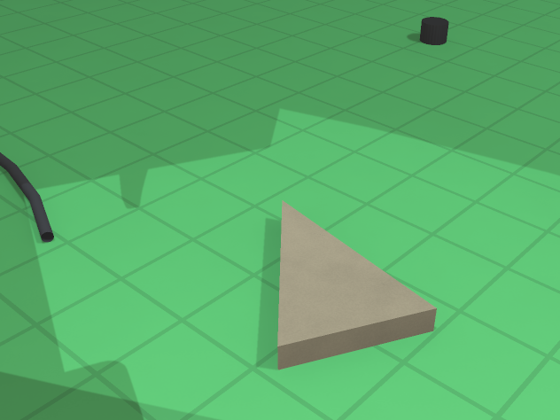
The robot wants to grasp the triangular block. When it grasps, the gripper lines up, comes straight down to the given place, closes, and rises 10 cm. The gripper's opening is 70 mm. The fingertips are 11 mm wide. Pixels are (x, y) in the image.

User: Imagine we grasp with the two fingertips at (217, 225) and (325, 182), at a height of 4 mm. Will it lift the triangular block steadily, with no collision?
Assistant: No.
